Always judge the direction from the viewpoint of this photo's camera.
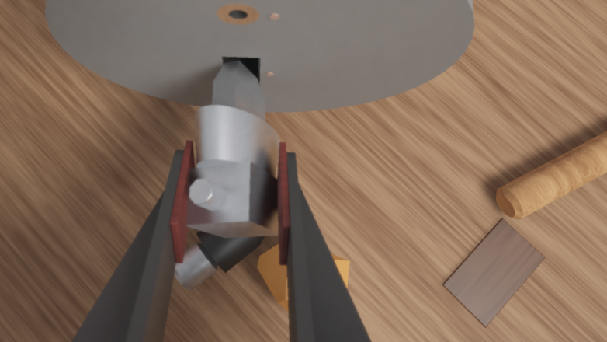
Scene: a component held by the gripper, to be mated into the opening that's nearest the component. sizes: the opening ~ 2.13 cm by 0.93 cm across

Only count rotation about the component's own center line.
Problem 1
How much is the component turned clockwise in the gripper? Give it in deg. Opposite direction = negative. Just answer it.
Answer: -25
